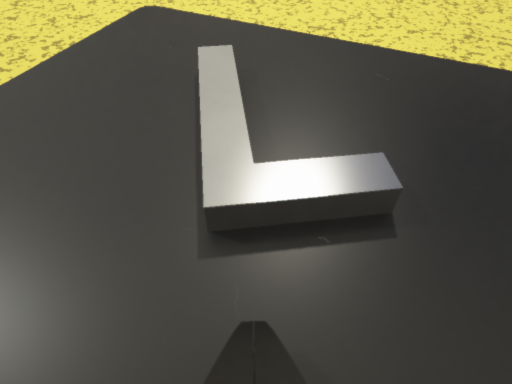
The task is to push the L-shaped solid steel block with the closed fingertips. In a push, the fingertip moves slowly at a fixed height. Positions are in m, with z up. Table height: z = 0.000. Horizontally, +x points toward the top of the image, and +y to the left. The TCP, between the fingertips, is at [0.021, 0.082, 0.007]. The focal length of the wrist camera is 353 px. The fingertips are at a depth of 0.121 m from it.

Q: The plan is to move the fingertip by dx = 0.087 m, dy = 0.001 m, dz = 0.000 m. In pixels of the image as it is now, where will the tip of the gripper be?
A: [252, 166]

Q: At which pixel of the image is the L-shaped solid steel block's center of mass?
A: [248, 135]

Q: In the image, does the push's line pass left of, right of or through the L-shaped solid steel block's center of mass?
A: Through it

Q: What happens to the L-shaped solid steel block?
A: It slides along with almost no turn.

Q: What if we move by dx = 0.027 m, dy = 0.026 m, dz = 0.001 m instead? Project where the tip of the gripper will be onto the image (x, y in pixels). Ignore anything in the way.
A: [188, 267]

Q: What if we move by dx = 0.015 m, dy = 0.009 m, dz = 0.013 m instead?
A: [227, 280]

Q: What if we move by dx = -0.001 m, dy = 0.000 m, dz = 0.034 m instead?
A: [253, 295]
